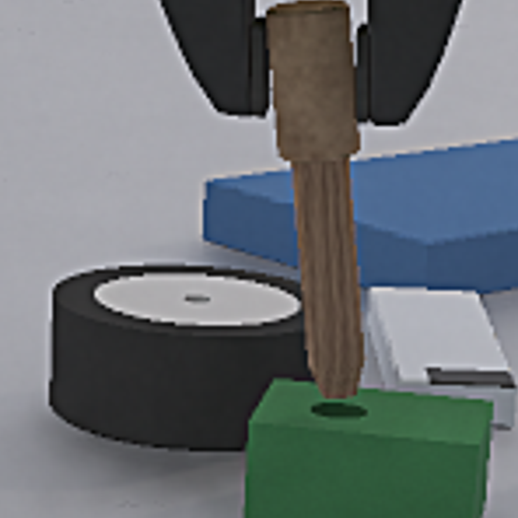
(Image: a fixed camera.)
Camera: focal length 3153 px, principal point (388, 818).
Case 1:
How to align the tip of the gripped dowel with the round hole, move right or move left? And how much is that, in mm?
Right, 0.1 mm

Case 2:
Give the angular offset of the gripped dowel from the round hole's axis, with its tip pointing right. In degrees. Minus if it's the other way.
8.3

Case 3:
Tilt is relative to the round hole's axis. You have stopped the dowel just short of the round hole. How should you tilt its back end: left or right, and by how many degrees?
Right, 8.3°
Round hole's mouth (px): (338, 410)
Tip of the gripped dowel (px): (339, 394)
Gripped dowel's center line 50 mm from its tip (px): (314, 87)
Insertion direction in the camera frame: [-0.07, 0.92, 0.39]
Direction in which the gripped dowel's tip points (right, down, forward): [0.07, 0.92, 0.39]
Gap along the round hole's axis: 3.3 mm
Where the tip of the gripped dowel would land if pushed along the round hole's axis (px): (338, 413)
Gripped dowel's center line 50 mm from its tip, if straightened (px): (359, 87)
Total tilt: 8.3°
